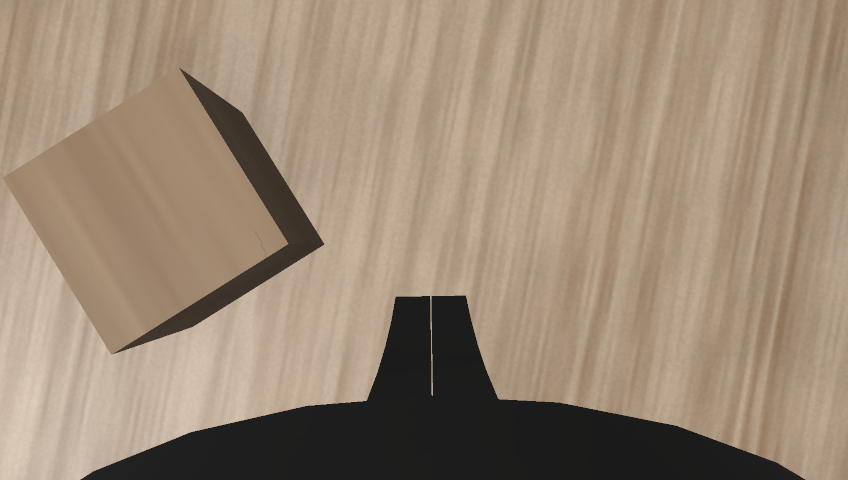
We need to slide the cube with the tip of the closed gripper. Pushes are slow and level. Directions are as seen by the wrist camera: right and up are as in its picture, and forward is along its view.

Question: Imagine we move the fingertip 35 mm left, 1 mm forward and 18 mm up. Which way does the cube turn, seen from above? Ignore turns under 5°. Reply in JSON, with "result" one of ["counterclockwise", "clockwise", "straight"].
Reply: {"result": "counterclockwise"}

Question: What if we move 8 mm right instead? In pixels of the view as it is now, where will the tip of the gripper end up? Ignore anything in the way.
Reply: (475, 321)

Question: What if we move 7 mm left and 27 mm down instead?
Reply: (391, 471)

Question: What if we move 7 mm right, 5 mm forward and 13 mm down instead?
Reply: (467, 389)

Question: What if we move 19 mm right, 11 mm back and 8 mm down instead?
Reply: (548, 378)

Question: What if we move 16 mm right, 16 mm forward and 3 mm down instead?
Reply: (506, 325)

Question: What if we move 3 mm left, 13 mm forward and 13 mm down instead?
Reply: (416, 376)

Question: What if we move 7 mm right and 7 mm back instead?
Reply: (476, 326)
